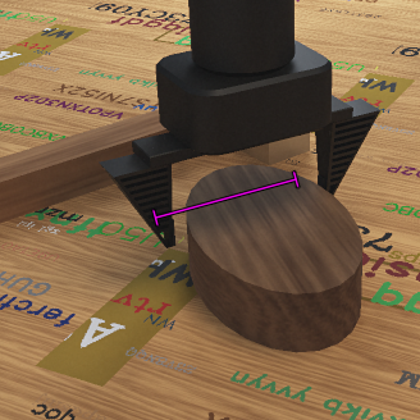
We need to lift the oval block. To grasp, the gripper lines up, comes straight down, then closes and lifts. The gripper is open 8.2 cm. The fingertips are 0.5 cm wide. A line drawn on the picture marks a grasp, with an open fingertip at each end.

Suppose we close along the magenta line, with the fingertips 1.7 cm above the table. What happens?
It slips out as the fingers close.
